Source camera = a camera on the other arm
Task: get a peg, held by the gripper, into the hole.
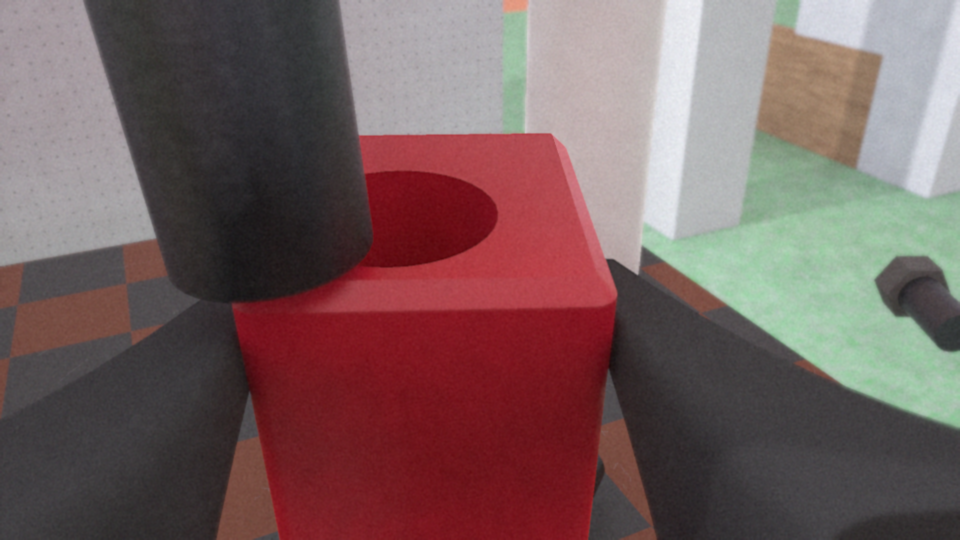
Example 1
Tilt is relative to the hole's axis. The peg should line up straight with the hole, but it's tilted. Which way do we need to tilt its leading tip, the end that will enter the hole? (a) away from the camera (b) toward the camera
a
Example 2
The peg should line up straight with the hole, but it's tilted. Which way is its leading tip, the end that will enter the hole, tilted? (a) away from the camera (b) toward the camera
b
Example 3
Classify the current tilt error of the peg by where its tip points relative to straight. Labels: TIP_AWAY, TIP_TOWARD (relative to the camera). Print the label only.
TIP_TOWARD
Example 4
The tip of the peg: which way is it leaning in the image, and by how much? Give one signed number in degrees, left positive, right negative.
-3°
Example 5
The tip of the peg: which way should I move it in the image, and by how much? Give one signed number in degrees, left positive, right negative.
3°
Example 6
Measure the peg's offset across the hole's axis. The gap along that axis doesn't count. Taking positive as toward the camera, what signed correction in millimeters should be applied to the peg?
-7 mm
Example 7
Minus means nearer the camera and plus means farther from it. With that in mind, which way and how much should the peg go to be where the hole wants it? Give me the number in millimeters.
+7 mm
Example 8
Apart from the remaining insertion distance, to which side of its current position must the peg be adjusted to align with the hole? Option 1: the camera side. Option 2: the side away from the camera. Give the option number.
2
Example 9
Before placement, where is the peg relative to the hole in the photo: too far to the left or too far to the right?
It's too far to the left.
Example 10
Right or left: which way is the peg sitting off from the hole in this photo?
left
